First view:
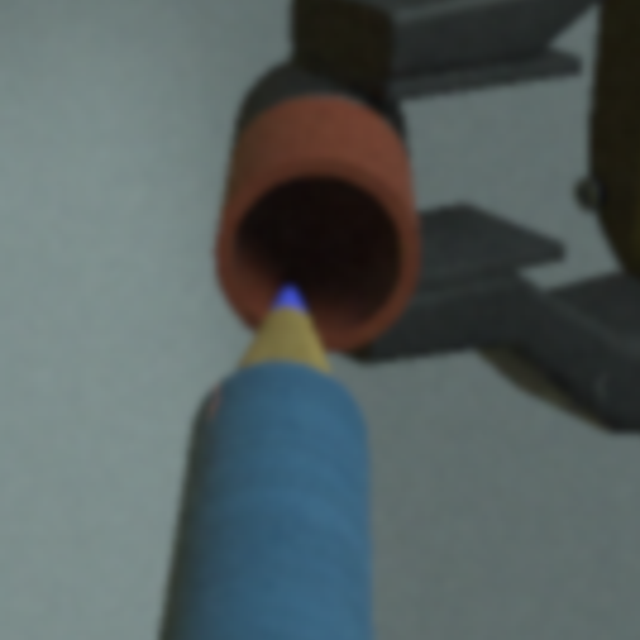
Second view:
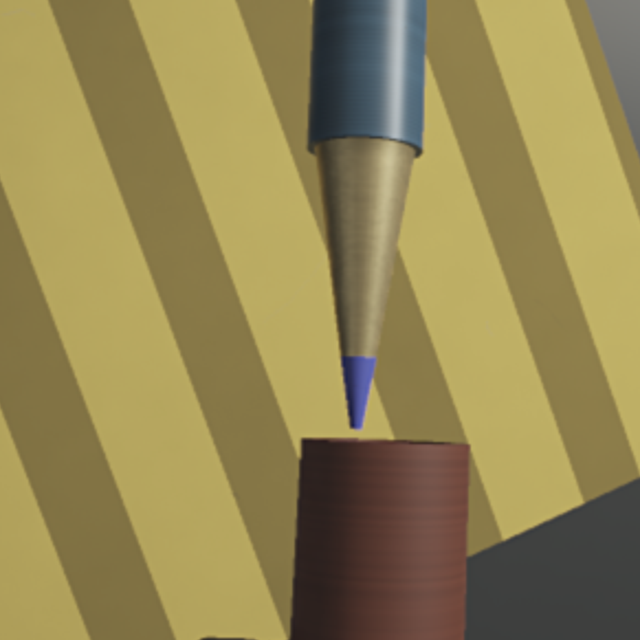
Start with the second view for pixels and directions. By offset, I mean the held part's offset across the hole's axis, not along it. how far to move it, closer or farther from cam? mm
closer, 2.5 mm
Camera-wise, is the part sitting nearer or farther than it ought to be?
farther
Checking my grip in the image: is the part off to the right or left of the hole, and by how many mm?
Left, 3.6 mm
